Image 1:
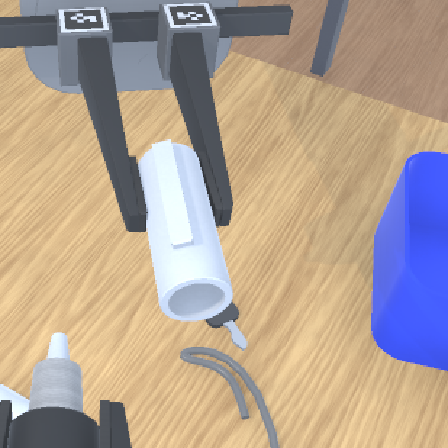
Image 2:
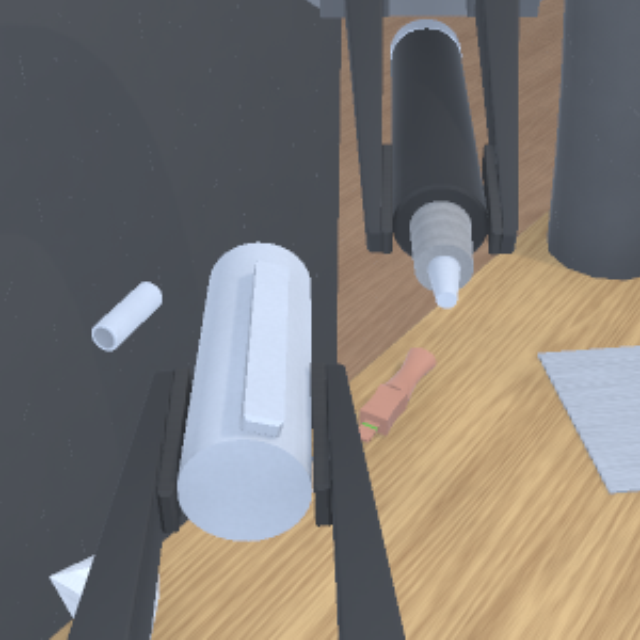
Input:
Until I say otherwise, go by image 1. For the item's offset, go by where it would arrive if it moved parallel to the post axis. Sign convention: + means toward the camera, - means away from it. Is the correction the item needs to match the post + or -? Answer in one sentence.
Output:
The correction is -.
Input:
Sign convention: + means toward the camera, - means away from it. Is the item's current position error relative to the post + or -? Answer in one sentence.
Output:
The error is +.
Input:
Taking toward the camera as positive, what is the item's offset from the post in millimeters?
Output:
4.7 mm
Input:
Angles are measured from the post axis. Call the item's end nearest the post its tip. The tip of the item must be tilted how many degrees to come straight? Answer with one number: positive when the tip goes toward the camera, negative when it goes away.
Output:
+3°
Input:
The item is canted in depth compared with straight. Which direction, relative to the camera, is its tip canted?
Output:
Away from the camera
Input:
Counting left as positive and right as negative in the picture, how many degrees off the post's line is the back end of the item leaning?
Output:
4°
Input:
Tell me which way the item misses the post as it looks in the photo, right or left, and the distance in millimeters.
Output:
Right, 30.8 millimeters
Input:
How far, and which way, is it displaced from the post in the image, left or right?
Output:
30.8 mm right
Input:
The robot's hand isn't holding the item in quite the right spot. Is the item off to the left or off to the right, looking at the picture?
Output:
It's off to the right.
